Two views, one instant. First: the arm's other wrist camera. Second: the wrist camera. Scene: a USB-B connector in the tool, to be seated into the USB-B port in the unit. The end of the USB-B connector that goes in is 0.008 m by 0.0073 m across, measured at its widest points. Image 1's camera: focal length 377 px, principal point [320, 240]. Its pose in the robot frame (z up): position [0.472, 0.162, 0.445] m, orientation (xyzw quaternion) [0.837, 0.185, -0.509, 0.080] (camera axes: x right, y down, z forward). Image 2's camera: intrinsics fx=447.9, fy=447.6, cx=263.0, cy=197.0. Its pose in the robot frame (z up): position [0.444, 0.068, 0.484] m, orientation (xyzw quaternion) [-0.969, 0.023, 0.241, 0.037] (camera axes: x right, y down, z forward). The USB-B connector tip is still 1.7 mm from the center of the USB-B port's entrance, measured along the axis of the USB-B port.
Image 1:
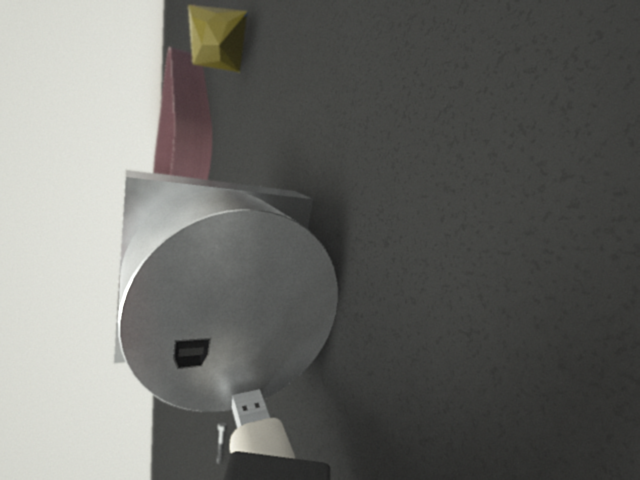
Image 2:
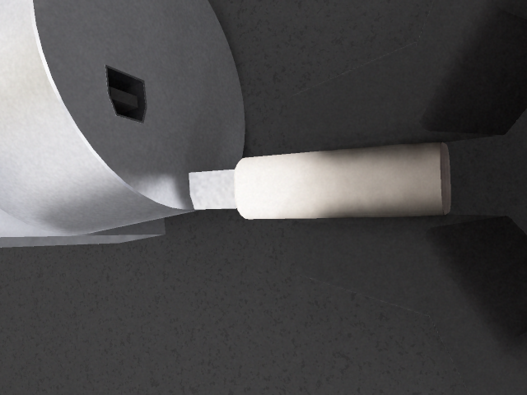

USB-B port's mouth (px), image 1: [191, 353]
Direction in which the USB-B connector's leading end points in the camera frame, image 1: [-0.40, -0.42, 0.81]
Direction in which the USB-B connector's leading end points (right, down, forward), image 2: [-0.88, 0.03, 0.47]
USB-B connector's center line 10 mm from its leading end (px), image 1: [254, 428]
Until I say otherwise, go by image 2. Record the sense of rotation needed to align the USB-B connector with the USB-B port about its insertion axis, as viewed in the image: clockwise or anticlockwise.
clockwise
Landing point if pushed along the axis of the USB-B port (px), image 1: [243, 397]
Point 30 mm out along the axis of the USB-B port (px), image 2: [277, 38]
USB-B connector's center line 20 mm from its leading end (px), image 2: [290, 186]
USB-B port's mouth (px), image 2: [127, 96]
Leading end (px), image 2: [201, 190]
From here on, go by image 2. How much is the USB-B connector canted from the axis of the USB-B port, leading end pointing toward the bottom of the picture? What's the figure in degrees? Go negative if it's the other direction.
-8.0
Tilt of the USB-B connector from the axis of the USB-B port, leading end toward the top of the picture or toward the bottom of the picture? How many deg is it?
8.0 degrees up
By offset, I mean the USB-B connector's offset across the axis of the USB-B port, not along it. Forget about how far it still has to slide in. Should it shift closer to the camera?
Yes
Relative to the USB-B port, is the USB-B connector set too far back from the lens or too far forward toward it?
Too far back from the lens, 10.1 mm.
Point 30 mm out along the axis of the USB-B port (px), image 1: [213, 432]
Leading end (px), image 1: [245, 400]
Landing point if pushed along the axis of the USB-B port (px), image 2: [194, 192]
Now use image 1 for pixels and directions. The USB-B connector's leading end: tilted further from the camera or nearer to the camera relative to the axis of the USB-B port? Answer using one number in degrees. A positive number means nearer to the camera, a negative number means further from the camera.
7.9
